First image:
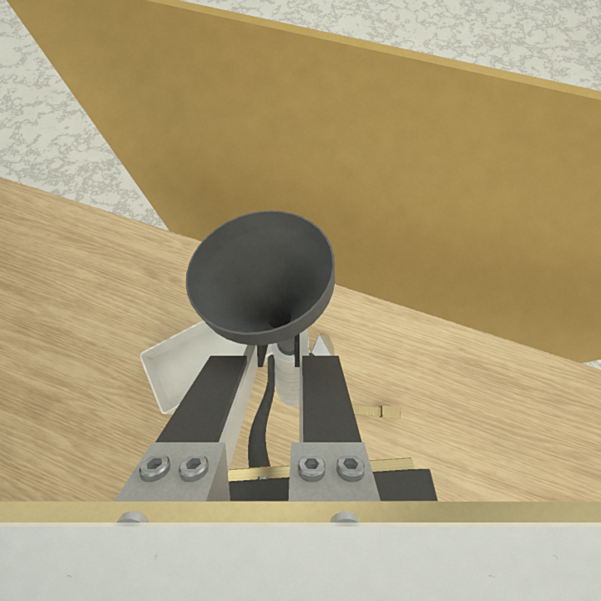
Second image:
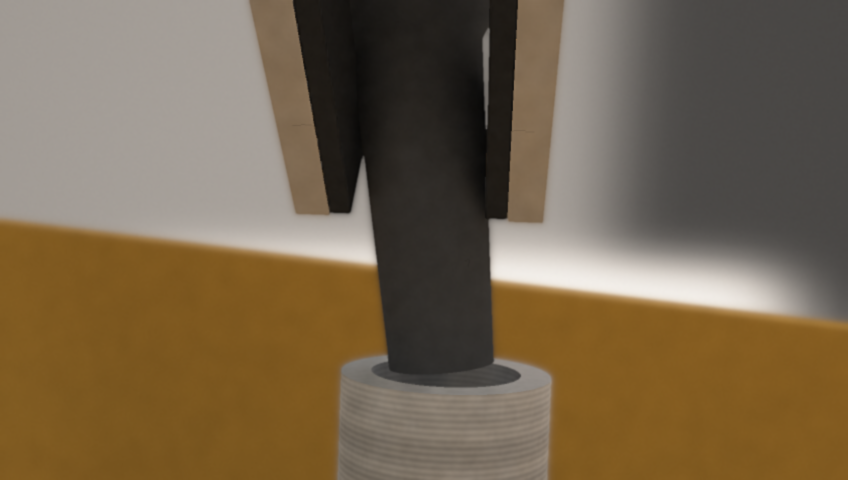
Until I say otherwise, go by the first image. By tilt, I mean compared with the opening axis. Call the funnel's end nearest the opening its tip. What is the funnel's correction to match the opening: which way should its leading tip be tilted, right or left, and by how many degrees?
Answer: Left, 6 degrees
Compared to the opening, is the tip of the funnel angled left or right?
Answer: Right.
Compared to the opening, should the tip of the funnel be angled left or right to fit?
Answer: Left.
